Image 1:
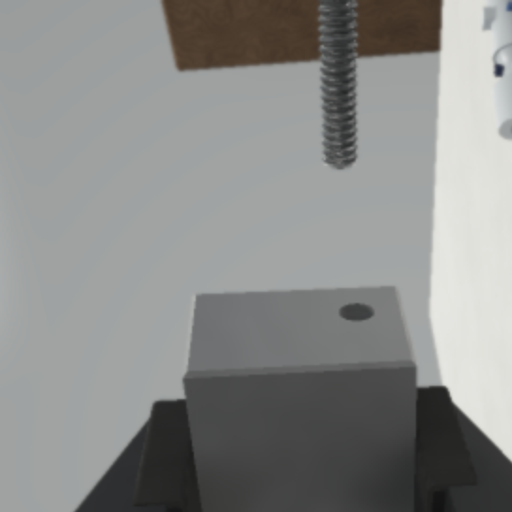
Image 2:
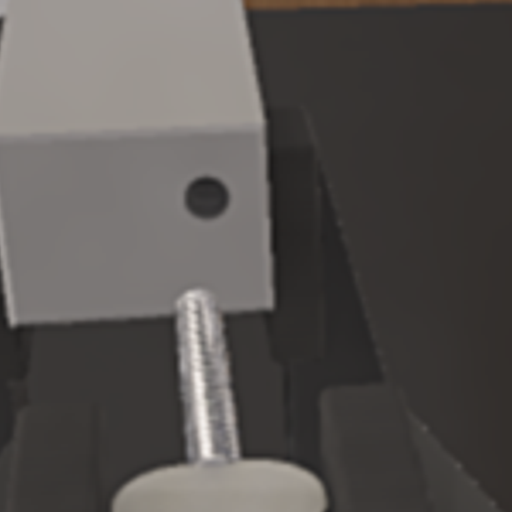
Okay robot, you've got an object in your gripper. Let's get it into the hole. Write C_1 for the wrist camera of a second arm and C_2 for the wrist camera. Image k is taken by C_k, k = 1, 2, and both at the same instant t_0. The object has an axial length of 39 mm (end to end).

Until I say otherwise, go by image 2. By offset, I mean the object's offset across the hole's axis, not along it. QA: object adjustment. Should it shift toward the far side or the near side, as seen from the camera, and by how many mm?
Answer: Near side, 2.3 mm

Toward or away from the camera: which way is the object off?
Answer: Away from the camera

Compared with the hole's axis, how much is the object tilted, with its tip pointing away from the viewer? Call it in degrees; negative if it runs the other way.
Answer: -1
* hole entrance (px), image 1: (356,312)
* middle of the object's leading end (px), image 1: (340,163)
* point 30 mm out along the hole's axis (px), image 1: (351,58)
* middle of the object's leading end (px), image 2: (198,308)
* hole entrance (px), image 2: (206,198)
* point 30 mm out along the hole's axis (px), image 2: (221,337)
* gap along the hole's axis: 19.7 mm
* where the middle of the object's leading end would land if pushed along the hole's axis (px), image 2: (191,221)
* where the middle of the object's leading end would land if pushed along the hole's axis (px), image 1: (344,321)

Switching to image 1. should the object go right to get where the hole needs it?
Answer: yes

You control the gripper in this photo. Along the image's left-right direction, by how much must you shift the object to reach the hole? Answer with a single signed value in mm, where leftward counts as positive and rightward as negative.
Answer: -1.5 mm
